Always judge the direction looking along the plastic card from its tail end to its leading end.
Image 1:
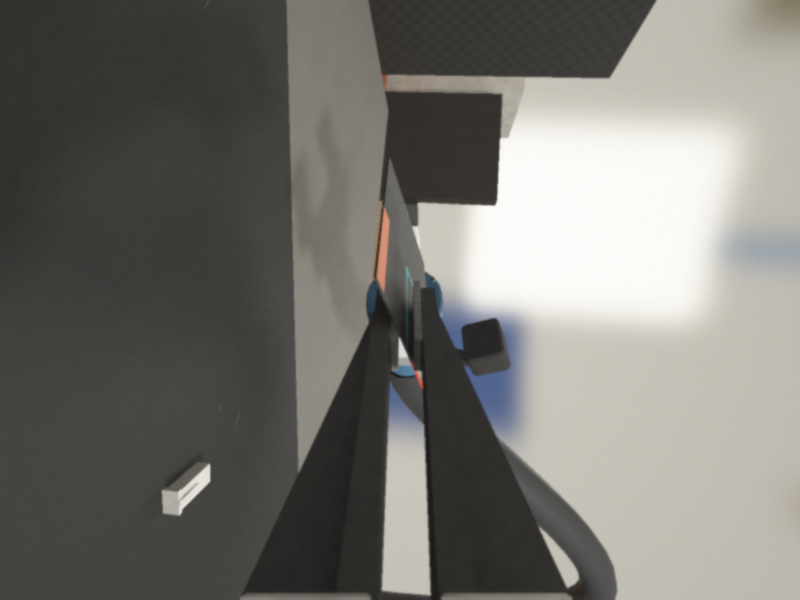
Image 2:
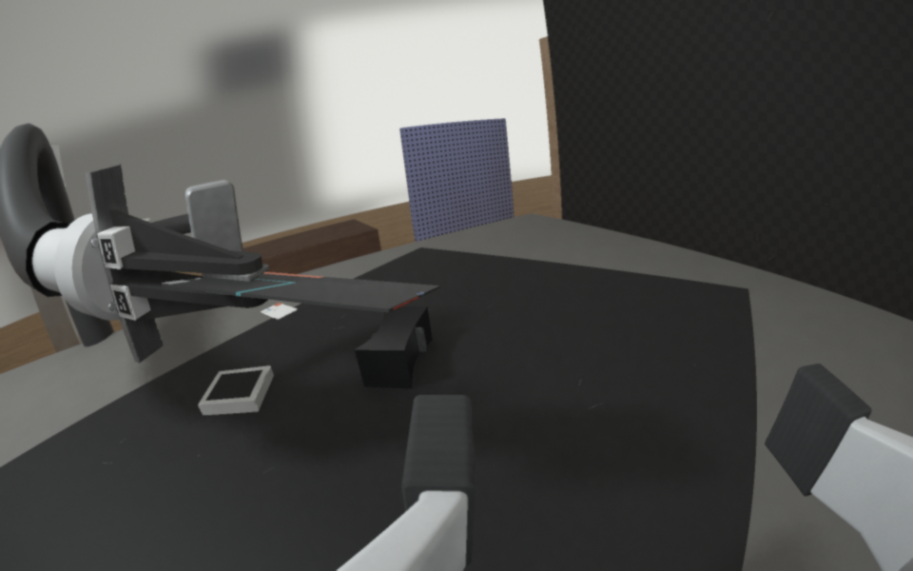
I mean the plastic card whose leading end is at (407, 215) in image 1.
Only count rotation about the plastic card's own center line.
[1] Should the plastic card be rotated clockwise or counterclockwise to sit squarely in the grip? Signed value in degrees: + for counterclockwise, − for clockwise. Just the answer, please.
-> -17

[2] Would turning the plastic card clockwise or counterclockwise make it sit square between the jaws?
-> Clockwise
